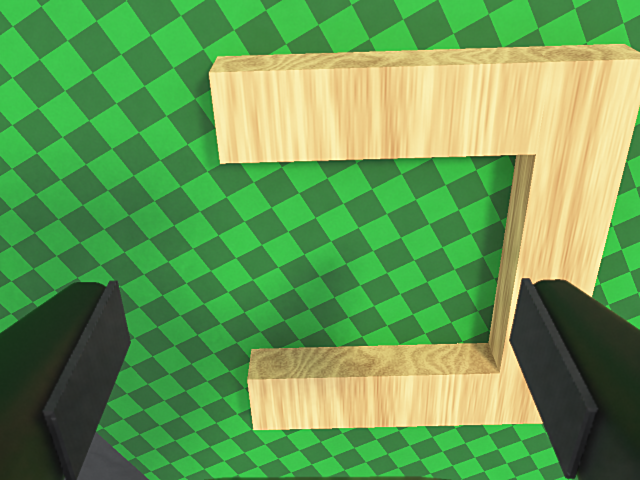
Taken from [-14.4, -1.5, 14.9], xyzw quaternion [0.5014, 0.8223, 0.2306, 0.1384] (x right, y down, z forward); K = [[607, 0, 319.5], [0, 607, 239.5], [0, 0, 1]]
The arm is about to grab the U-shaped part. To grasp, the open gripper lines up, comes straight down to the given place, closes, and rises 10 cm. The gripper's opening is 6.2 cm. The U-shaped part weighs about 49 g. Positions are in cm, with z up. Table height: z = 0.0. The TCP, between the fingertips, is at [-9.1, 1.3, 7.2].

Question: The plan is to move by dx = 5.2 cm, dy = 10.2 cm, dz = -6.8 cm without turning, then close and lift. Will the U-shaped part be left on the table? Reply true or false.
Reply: true

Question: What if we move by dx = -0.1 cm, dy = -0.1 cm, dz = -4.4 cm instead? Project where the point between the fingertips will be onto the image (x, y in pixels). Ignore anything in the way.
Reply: [316, 183]
